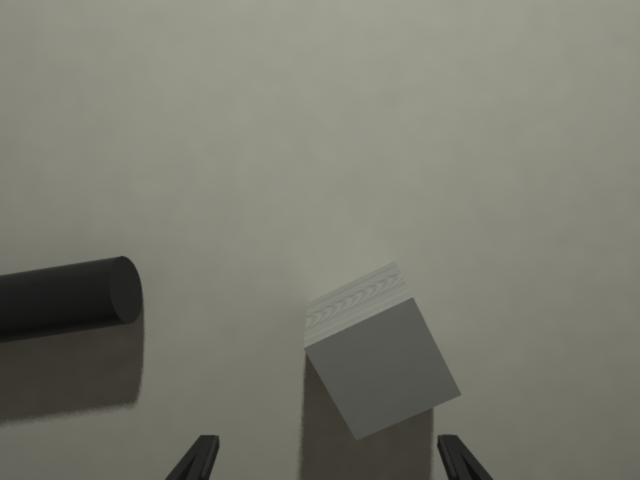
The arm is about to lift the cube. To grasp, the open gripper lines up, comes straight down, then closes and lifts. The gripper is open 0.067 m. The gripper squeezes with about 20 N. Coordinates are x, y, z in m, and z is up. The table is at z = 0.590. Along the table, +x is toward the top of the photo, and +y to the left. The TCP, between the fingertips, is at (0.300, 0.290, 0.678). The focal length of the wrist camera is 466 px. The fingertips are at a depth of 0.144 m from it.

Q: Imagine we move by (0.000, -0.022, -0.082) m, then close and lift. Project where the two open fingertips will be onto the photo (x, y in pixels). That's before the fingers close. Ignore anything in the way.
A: (303, 326) and (443, 326)

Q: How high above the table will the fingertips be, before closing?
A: 0.006 m

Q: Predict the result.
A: It's held firmly, and lifts cleanly.

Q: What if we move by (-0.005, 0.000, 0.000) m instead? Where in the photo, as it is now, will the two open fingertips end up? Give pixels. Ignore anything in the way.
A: (220, 453) and (436, 453)

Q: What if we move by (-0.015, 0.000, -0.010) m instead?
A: (228, 459) and (427, 459)

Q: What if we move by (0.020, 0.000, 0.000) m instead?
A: (214, 382) and (439, 381)

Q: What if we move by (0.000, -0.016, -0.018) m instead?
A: (276, 406) and (471, 406)

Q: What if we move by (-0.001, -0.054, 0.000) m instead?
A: (394, 445) and (614, 445)

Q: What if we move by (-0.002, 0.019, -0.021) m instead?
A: (179, 406) and (368, 406)
